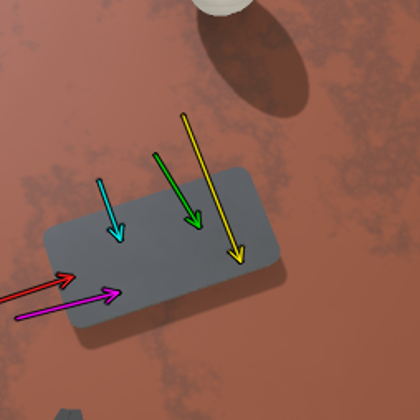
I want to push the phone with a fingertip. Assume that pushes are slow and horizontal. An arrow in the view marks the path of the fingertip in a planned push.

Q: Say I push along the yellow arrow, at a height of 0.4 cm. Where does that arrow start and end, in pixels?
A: From (183, 115) to (240, 261)

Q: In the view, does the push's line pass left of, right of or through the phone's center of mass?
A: Right of it

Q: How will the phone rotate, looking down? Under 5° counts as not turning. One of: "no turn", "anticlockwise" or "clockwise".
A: clockwise
